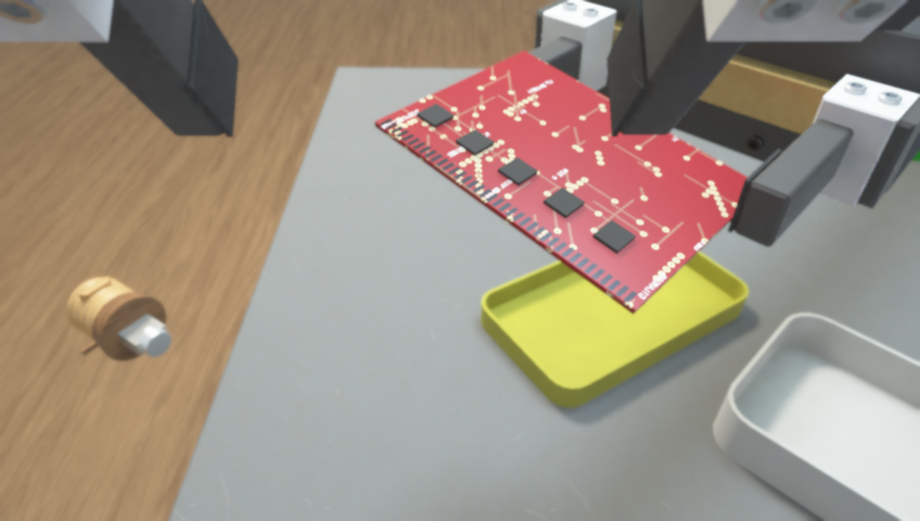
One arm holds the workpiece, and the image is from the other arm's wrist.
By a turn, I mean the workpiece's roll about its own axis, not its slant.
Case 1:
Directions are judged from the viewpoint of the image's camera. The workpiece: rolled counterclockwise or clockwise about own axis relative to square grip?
clockwise
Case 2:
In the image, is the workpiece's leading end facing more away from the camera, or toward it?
toward
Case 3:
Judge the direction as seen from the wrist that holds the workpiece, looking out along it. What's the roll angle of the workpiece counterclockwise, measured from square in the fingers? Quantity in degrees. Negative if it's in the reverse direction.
10
